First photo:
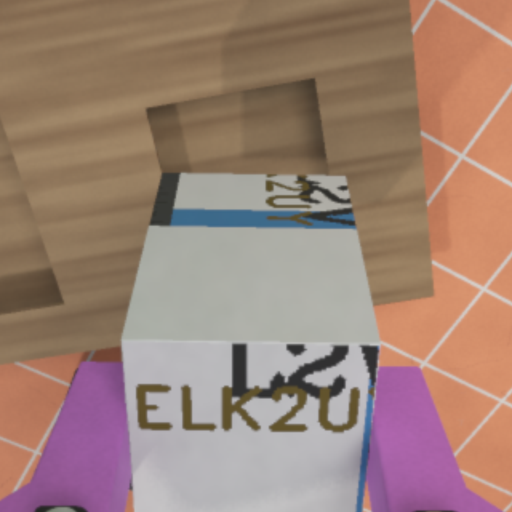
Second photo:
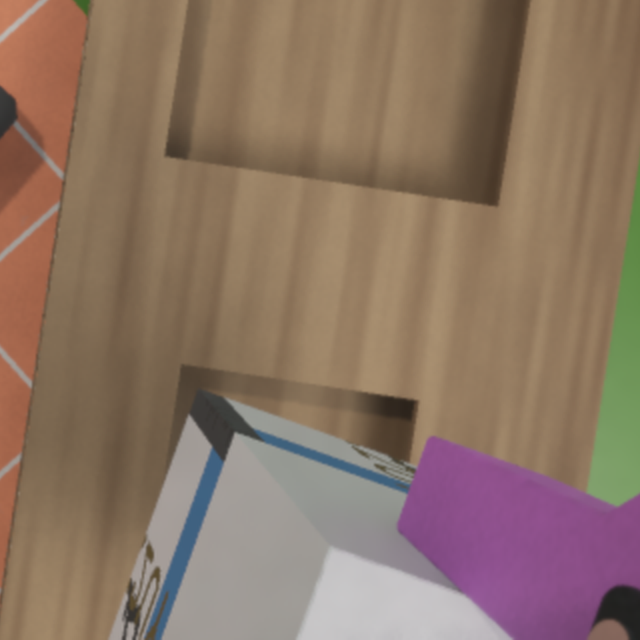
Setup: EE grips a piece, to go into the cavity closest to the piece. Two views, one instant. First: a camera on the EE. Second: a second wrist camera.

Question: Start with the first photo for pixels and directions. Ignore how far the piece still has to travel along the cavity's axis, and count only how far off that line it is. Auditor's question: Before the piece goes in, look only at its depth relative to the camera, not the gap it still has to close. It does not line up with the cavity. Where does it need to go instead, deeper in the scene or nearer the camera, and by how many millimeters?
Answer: Nearer the camera, 6.9 mm

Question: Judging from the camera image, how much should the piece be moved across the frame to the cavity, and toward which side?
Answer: 1.5 mm toward the left

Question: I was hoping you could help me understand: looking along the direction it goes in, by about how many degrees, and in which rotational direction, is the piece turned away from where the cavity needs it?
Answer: 11° clockwise

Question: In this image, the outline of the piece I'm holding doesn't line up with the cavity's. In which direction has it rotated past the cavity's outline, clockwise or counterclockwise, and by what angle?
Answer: Clockwise, 11°.

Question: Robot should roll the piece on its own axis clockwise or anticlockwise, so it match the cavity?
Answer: anticlockwise
